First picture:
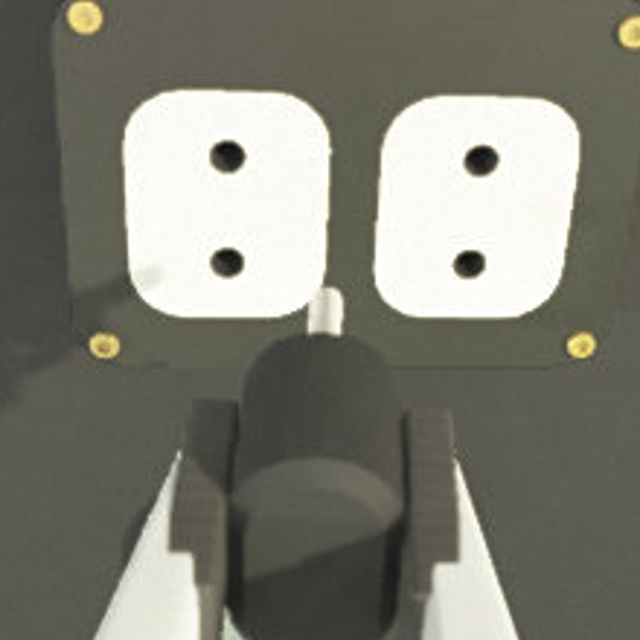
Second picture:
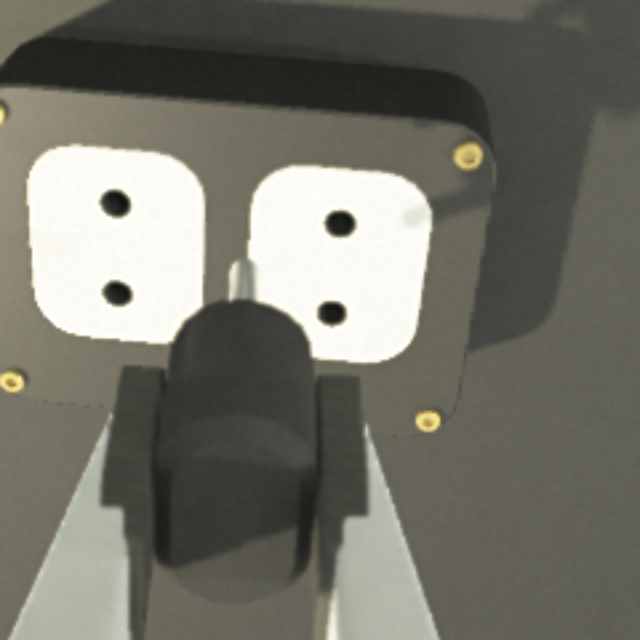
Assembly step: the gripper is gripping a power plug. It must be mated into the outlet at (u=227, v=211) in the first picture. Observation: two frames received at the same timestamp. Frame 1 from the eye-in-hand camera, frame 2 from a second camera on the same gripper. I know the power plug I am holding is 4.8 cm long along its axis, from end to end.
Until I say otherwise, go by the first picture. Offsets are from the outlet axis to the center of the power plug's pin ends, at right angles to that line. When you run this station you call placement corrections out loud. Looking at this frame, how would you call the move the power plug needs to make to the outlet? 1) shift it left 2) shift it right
1

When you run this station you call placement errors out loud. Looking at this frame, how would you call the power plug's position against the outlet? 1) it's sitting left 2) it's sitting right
2

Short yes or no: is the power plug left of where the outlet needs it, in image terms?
No

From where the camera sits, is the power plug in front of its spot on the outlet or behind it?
behind

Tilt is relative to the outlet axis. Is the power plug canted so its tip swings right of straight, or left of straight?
Right

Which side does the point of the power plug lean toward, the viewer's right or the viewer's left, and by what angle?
The viewer's right, 4.9°

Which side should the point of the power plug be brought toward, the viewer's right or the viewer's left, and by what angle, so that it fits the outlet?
The viewer's left, 4.9°
